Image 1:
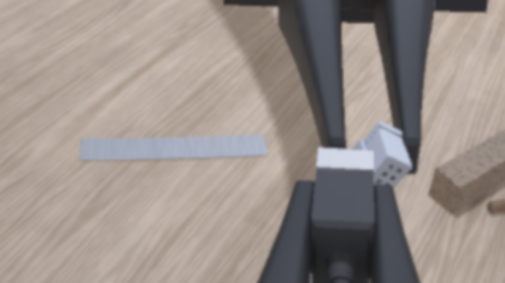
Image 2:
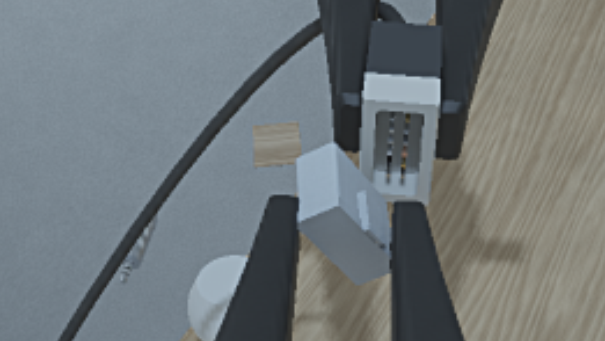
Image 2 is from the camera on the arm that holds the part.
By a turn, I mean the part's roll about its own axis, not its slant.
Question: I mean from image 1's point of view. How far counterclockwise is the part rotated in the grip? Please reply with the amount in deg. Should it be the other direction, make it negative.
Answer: -32
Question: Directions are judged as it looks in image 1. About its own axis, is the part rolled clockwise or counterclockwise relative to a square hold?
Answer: Clockwise
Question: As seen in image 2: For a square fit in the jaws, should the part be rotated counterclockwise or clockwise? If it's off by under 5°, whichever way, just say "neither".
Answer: Clockwise
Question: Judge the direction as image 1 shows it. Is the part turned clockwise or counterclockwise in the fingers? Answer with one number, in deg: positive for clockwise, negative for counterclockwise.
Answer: 32
